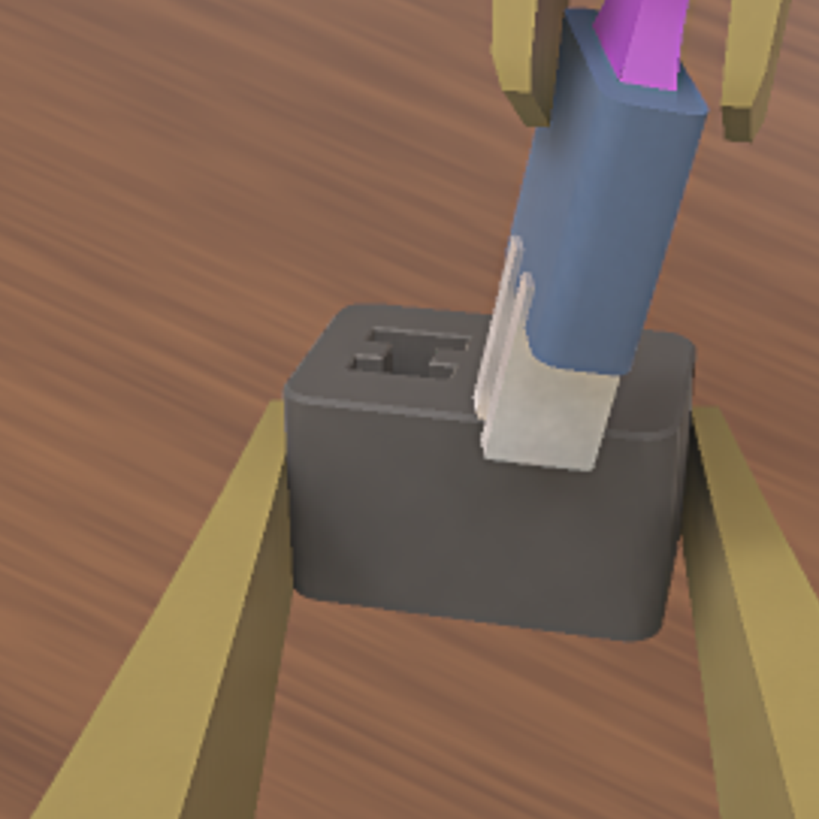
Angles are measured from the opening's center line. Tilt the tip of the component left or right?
Right

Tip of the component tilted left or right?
Left

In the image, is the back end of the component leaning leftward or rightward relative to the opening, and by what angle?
Rightward, 11.0°

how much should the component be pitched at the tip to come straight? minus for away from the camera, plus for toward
+3.8°

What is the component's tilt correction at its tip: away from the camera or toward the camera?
The tip needs 3.8° toward the camera.

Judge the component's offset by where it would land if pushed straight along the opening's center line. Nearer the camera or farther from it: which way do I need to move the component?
Farther from it.

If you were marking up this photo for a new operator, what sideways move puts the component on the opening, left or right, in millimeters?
Left, 9 mm

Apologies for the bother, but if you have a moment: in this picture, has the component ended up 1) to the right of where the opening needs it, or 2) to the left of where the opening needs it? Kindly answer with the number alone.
1

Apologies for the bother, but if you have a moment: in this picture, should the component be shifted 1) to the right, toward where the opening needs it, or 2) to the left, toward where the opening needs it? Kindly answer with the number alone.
2

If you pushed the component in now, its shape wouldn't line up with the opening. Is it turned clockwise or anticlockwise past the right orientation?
It's turned anticlockwise past it.

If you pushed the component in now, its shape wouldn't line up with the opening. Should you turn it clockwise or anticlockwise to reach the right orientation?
Turn it clockwise.

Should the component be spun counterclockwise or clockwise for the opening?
Clockwise
